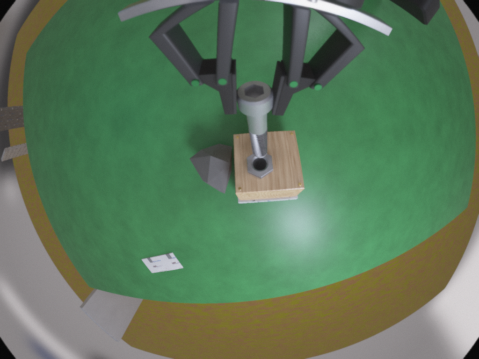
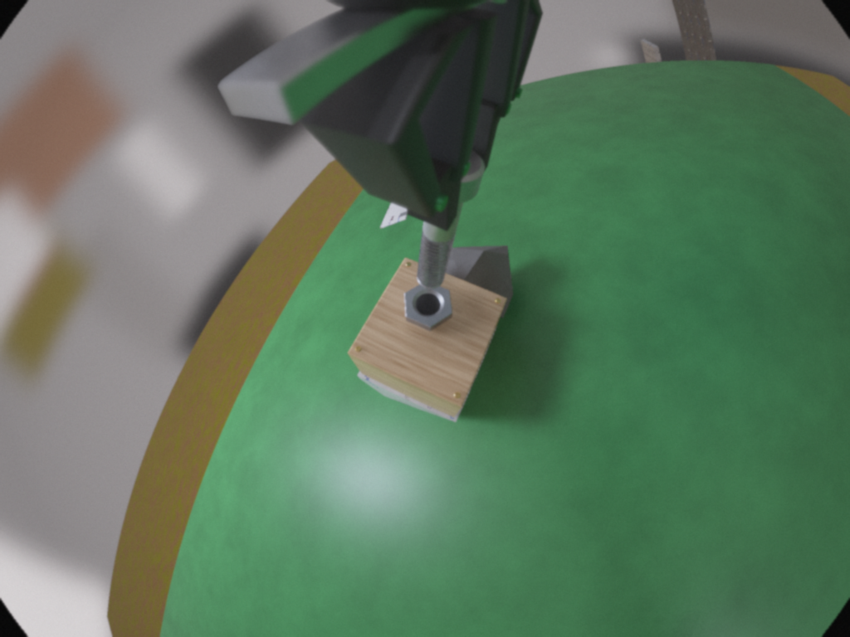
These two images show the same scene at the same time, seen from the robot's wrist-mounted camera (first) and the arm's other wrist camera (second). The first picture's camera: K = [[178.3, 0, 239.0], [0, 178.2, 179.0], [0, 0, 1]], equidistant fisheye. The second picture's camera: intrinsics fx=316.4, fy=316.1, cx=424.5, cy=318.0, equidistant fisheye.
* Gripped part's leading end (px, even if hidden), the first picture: (259, 151)
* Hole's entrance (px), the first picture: (259, 163)
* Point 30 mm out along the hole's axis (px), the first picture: (259, 153)
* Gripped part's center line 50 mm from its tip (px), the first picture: (257, 122)
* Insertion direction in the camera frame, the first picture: [0.10, 0.27, 0.96]
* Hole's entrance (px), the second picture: (428, 302)
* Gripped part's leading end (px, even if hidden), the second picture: (430, 278)
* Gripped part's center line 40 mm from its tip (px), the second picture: (438, 233)
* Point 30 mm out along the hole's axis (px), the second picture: (428, 278)
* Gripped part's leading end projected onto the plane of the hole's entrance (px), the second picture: (429, 303)
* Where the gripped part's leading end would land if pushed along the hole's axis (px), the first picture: (259, 162)
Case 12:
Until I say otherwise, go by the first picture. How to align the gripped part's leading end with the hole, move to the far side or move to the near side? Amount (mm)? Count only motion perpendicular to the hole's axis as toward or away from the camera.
Near side, 1.0 mm
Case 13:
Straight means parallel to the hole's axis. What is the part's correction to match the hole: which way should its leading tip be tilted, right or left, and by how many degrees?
Left, 3 degrees
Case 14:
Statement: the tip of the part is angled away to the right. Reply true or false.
true
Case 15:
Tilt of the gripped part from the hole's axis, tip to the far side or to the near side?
Near side
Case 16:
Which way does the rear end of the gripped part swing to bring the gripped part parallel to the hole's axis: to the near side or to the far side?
Near side
